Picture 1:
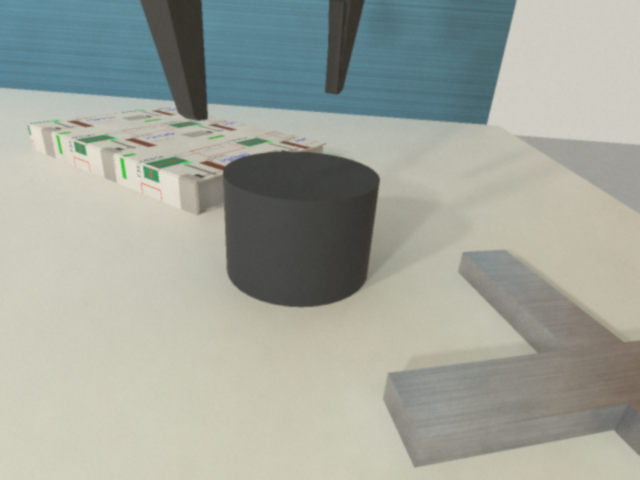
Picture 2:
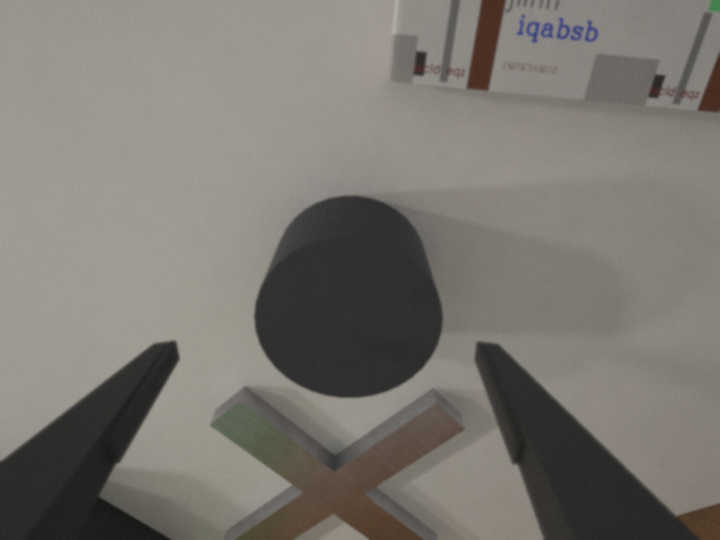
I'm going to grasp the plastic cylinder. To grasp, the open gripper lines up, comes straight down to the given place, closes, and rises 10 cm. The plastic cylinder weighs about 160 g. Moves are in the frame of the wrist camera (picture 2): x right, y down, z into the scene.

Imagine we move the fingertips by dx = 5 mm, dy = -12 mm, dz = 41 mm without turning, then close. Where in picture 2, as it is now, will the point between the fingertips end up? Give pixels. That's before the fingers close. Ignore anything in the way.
(347, 301)

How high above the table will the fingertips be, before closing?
34 mm

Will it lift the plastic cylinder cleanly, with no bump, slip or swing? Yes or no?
Yes

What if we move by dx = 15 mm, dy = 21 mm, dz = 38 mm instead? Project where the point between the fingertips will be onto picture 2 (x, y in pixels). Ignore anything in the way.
(372, 388)

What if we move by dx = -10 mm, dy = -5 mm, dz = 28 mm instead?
(303, 321)
